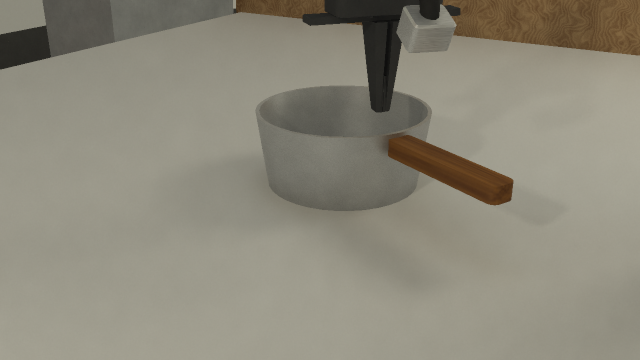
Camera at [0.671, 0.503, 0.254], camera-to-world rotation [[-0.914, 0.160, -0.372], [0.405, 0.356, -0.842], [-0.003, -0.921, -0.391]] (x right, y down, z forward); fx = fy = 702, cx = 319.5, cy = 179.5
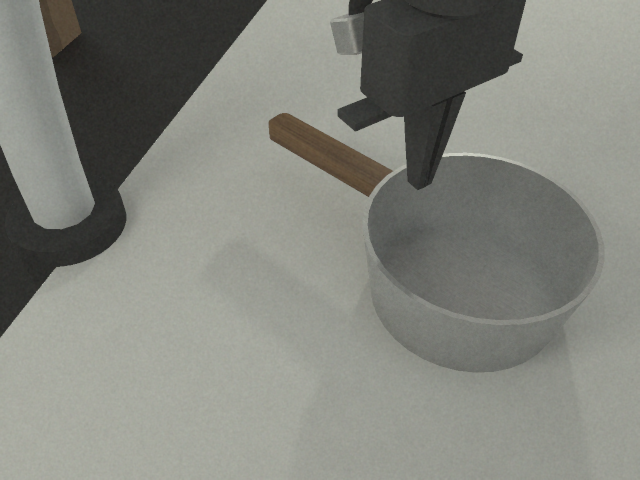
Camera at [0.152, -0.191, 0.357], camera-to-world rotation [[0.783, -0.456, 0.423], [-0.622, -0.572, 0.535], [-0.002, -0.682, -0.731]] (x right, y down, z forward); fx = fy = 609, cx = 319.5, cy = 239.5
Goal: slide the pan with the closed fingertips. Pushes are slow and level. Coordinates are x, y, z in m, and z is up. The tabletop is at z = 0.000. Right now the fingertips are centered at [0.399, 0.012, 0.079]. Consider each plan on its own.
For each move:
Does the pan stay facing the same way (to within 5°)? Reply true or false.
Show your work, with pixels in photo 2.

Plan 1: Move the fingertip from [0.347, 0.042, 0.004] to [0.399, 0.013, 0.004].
Center of mass: [461, 264]
Path: [331, 263] to [406, 254]
Looking along the push, its line passes 0.034 m left of the center of mass.
Pushing on the left turns it clockwise.
Answer: false

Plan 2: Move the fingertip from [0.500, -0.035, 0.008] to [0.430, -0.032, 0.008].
Center of mass: [461, 264]
Path: [540, 228] to [479, 267]
Looking along the push, its line passes 0.001 m left of the center of mass.
That leaves almost no lever to turn it.
Answer: true

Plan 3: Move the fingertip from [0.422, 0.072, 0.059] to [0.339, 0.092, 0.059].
Center of mass: [461, 264]
Path: [383, 149] to [280, 180]
Looking along the push, its line passes 0.103 m right of the center of mass.
Pushing on the right turns it counterclockwise.
Answer: false

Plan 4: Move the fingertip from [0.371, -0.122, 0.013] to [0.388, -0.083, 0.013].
Center of mass: [461, 264]
Path: [527, 391] to [496, 337]
Looking along the push, its line passes 0.002 m right of the center of mass.
That leaves almost no lever to turn it.
Answer: true
